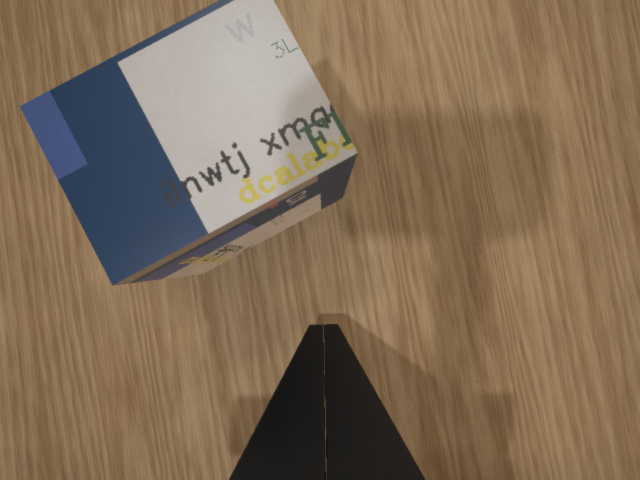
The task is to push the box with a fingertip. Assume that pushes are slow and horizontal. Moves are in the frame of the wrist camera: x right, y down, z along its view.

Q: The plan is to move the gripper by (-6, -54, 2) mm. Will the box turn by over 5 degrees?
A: Yes.

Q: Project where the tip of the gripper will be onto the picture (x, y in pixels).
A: (308, 184)

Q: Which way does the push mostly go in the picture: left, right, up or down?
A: up

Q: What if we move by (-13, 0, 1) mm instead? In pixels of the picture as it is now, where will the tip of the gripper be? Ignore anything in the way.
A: (286, 335)
